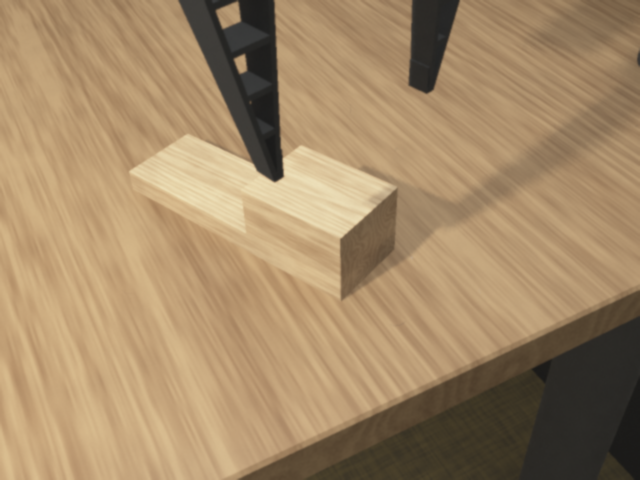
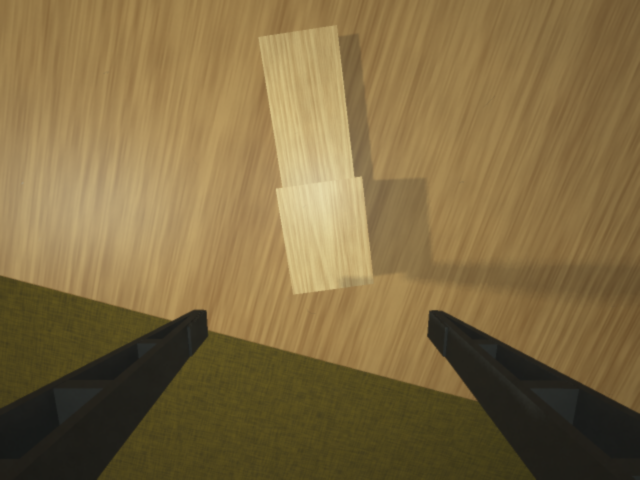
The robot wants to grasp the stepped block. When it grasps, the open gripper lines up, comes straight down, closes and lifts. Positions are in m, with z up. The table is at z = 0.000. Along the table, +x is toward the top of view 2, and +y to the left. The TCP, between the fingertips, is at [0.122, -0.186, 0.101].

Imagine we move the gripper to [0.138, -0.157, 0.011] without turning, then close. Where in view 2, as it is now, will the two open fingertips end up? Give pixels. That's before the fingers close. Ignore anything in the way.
[217, 246] and [342, 247]

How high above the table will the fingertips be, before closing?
0.011 m

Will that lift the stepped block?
No
